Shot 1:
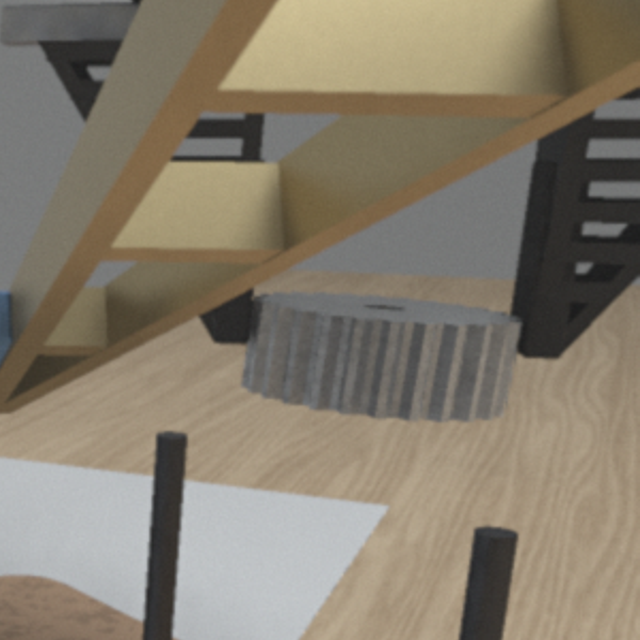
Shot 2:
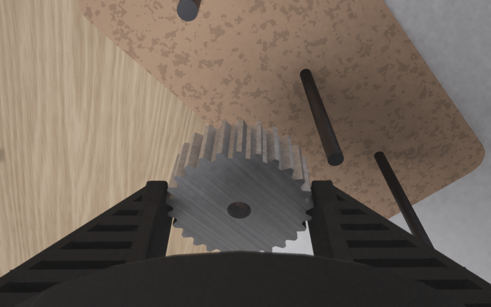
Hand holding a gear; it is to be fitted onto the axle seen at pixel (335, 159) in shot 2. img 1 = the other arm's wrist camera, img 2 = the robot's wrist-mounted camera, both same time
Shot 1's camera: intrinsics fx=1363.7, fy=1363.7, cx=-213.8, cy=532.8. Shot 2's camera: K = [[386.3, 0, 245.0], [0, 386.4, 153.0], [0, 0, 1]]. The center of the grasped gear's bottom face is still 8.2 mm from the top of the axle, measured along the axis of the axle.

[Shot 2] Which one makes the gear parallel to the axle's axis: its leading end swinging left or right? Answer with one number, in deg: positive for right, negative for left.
-3.2
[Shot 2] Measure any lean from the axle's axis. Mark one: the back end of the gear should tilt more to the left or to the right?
right
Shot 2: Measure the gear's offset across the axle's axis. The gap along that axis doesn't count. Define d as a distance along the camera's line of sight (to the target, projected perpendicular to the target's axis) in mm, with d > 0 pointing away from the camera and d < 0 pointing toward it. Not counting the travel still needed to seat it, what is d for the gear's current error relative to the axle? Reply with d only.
-7
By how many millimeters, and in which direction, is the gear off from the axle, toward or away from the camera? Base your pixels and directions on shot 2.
7 mm toward the camera
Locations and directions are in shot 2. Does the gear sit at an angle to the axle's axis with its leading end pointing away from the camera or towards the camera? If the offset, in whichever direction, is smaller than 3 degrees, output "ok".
ok
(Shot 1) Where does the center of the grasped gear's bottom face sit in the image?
[368, 396]
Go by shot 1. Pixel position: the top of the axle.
[172, 434]
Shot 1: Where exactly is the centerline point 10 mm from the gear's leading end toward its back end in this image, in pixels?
[379, 334]
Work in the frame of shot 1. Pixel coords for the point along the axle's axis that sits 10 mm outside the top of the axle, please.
[176, 376]
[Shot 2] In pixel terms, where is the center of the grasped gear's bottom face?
[241, 175]
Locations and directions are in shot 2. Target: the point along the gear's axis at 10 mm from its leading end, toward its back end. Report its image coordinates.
[239, 199]
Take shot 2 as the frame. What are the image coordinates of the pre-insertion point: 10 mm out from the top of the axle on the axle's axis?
[342, 179]
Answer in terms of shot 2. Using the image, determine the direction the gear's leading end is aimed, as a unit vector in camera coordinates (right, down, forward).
[0.03, -0.61, 0.79]
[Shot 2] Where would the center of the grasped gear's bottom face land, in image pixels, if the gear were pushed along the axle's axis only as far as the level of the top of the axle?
[240, 159]
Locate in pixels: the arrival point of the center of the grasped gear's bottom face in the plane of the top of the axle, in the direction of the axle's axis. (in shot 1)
[363, 446]
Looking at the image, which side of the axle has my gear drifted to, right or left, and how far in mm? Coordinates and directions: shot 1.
Right, 30 mm
